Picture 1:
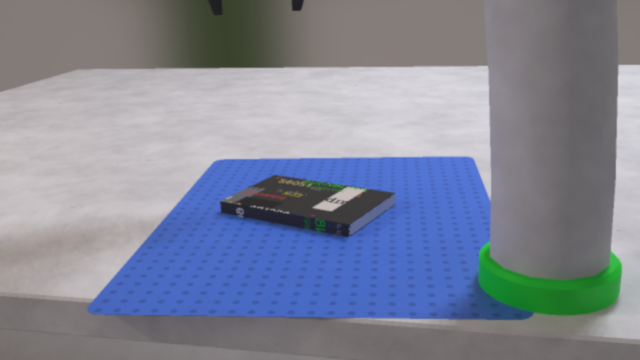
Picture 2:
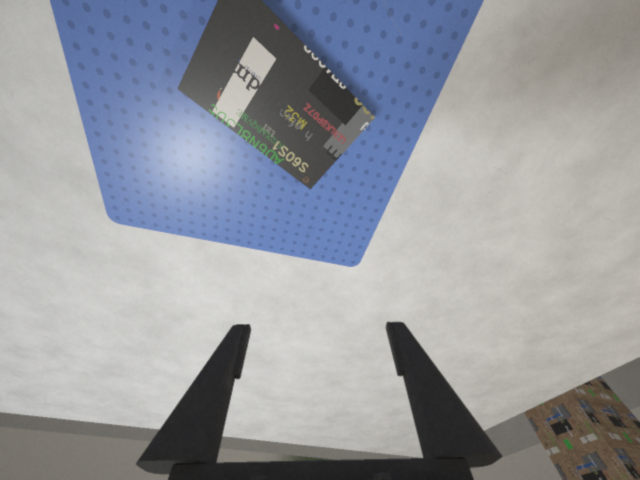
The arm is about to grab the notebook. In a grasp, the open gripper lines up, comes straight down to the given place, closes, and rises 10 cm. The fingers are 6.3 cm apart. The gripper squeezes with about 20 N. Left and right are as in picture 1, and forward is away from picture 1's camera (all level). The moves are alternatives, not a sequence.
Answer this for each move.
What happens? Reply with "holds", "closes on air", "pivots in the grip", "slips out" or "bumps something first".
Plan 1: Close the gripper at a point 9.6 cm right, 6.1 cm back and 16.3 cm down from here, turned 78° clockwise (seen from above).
slips out
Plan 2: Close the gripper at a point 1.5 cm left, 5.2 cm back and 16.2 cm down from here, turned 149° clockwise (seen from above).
bumps something first
